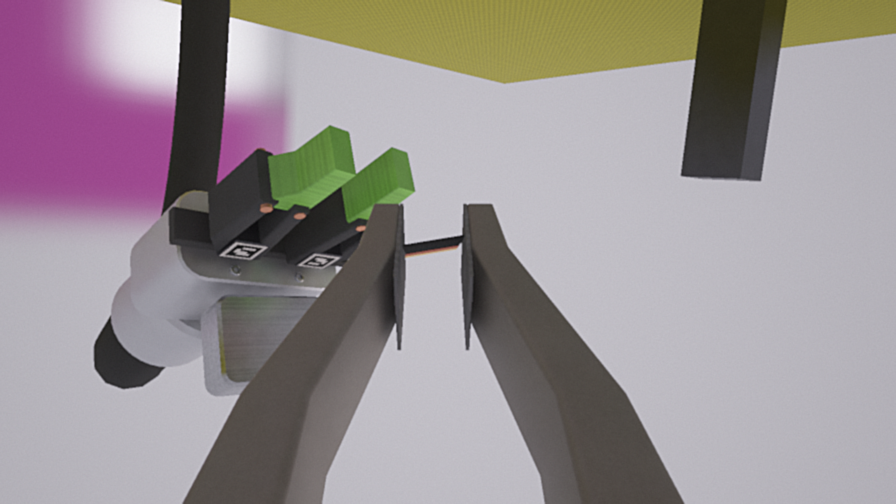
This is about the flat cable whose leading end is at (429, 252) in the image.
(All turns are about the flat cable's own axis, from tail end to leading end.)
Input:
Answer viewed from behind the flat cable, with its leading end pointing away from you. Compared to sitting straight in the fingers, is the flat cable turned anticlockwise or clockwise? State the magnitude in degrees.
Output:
10° anticlockwise
